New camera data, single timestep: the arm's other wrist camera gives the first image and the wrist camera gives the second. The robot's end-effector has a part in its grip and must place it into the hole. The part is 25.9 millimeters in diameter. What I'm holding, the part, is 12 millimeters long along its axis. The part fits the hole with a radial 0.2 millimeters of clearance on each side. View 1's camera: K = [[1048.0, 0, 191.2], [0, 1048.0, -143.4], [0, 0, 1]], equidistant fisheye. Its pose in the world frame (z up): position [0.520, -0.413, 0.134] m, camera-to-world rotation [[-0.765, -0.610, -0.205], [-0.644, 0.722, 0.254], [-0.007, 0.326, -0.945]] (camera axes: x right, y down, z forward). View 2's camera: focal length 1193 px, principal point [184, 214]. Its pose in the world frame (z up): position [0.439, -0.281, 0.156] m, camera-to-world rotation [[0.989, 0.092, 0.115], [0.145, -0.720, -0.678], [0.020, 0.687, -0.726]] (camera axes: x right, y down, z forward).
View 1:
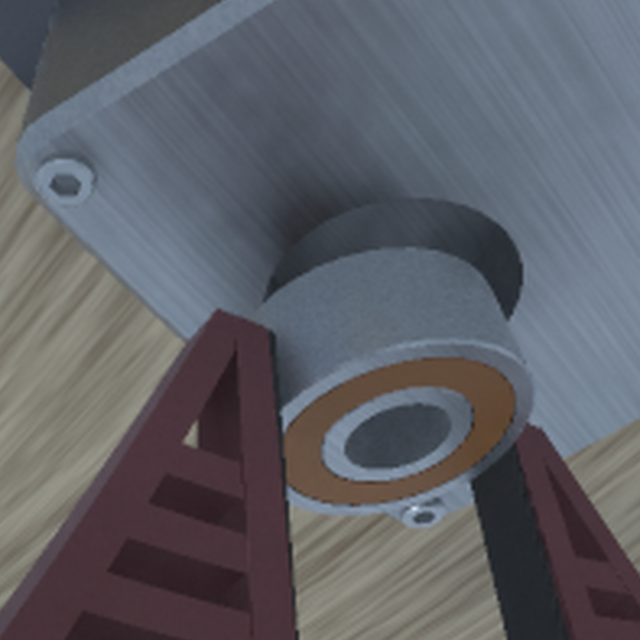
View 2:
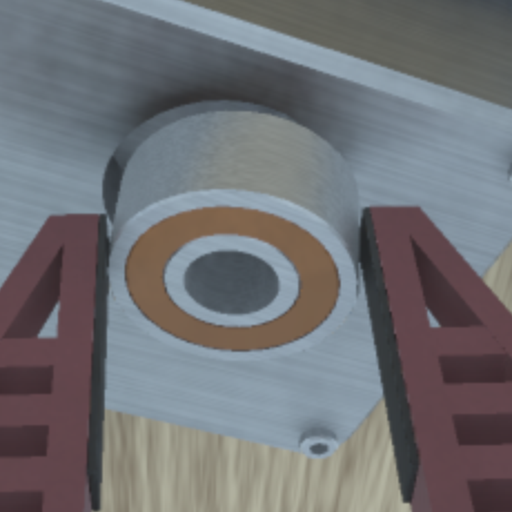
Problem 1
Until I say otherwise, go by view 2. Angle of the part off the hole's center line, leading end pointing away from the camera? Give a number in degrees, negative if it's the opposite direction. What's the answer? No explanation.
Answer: -1
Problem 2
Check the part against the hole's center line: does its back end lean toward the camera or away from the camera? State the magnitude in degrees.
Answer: Away, 1°
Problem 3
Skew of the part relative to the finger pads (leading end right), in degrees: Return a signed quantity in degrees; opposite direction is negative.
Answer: 7
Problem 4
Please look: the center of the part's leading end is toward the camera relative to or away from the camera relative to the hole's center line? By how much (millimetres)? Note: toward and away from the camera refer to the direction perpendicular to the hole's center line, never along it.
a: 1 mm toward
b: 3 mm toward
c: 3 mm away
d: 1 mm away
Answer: b
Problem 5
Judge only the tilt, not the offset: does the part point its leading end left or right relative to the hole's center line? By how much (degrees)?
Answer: Right, 7°
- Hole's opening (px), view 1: [395, 300]
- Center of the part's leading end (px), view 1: [367, 344]
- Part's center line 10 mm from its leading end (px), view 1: [393, 422]
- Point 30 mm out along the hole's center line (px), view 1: [447, 545]
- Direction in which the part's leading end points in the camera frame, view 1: [-0.11, -0.36, 0.93]
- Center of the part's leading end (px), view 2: [239, 202]
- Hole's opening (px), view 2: [218, 192]
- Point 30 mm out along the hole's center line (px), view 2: [231, 405]
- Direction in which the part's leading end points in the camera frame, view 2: [0.10, -0.70, 0.70]
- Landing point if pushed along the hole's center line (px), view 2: [236, 173]
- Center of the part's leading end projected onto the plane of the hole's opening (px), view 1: [361, 311]
